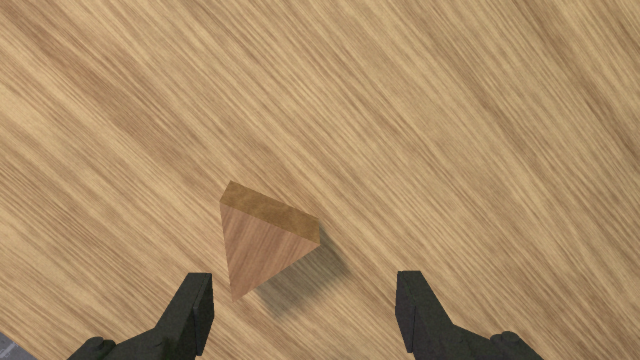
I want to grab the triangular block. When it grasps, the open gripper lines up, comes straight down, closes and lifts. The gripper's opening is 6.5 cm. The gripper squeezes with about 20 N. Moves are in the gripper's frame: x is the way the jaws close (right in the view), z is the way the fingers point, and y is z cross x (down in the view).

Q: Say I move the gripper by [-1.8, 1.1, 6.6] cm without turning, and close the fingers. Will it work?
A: Yes

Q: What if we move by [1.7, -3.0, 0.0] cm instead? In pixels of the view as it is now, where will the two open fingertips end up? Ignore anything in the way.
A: [257, 216] and [448, 215]

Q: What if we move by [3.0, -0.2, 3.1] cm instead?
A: [299, 249] and [453, 248]
